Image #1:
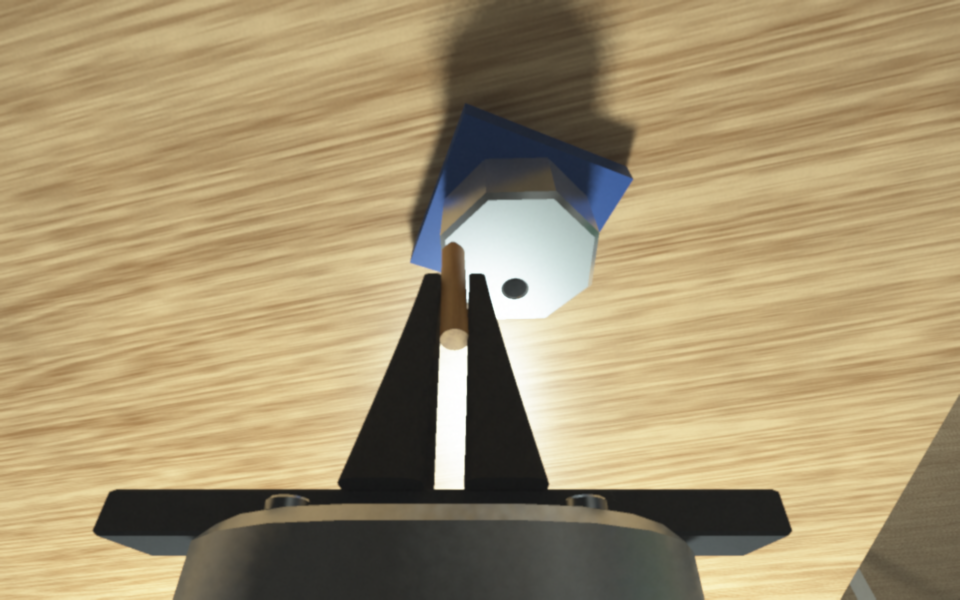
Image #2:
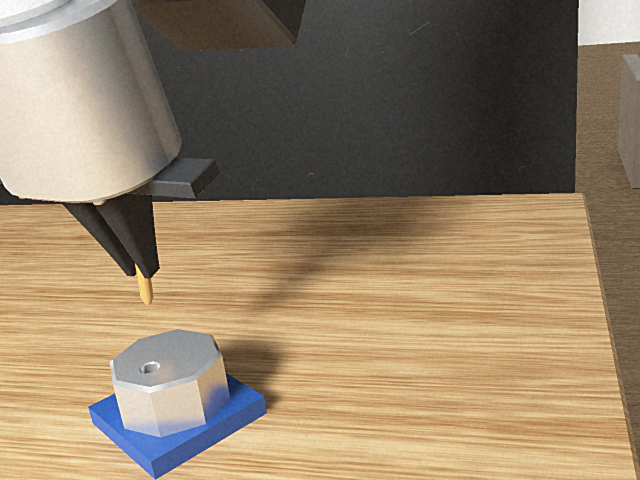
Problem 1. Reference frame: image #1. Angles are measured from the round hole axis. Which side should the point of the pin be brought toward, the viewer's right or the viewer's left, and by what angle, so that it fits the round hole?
The viewer's right, 3°
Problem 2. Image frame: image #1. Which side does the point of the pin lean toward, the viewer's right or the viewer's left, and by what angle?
The viewer's left, 3°
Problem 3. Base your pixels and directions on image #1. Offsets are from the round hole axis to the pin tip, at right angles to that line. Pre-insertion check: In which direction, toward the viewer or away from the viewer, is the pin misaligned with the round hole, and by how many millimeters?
Toward the viewer, 23 mm
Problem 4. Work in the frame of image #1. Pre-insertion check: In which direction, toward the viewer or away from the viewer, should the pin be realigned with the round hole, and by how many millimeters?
Away from the viewer, 23 mm
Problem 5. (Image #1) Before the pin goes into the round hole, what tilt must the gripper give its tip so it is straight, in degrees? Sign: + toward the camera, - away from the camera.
+2°
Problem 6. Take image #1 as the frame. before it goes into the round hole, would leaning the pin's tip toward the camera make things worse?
no
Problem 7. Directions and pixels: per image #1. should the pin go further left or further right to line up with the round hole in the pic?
further right
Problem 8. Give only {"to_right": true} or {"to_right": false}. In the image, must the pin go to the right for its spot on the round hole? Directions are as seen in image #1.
{"to_right": true}
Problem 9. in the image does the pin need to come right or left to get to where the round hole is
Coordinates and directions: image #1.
right
